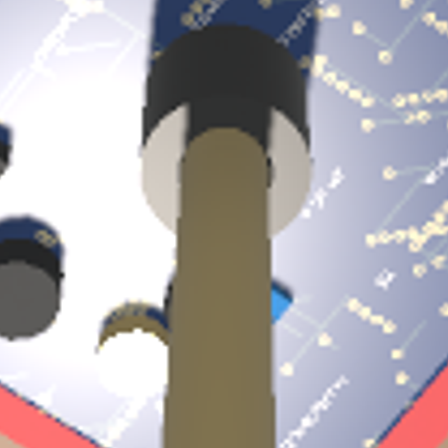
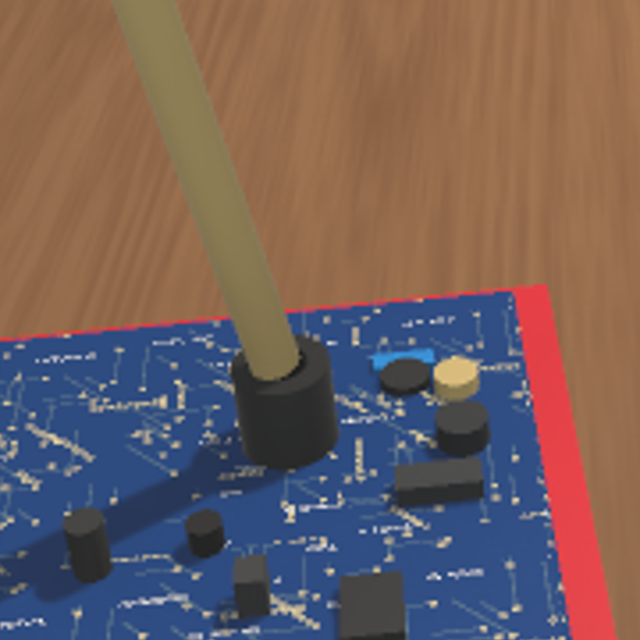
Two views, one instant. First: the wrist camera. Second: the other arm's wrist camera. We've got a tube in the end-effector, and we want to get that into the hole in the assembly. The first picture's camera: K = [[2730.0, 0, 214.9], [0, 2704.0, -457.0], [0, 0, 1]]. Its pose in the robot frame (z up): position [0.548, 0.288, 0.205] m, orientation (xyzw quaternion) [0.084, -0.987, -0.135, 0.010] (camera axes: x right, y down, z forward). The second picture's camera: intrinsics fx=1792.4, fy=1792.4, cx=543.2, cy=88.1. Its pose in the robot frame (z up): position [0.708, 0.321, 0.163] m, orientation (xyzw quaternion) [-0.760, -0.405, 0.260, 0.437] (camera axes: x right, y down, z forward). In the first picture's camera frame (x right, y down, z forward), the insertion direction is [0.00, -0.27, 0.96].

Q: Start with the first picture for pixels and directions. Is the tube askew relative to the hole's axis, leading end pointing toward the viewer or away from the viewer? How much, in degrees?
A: 10 deg away

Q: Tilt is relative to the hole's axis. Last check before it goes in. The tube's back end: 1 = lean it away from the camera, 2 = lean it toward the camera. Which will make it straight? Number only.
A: 1

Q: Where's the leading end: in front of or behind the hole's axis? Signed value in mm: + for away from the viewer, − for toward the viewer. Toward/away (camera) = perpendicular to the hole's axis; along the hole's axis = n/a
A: -1
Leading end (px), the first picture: (224,169)
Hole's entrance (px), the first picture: (225,173)
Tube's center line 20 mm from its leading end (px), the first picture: (222,265)
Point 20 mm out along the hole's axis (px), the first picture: (226,318)
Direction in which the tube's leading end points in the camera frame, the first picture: [0.01, -0.09, 1.00]
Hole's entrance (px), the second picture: (279,363)
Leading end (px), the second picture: (275,361)
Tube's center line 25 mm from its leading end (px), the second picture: (221,214)
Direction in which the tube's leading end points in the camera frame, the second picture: [0.17, 0.79, 0.58]
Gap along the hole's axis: 1 mm
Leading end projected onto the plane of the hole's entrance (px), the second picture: (275,366)
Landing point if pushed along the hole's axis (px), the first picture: (224,164)

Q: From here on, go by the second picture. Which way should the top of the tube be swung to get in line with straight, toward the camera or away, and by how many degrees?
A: Away from the camera, 6°

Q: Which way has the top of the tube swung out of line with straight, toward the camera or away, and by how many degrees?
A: Toward the camera, 6°
